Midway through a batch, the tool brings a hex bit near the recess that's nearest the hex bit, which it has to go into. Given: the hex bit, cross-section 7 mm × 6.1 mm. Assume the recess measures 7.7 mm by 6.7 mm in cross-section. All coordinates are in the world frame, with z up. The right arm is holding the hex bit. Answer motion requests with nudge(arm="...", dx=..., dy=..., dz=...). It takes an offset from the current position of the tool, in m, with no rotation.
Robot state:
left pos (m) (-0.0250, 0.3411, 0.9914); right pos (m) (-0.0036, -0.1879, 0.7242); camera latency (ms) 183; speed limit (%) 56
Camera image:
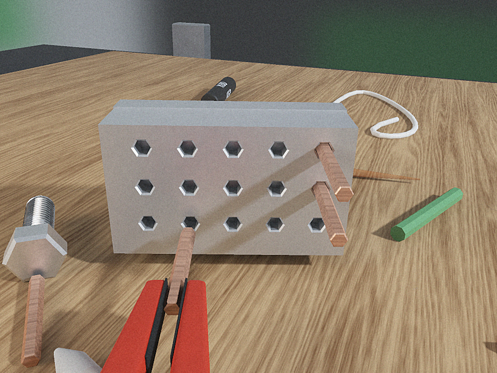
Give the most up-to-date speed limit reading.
56%

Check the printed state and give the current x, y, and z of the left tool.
(-0.0250, 0.3411, 0.9914)
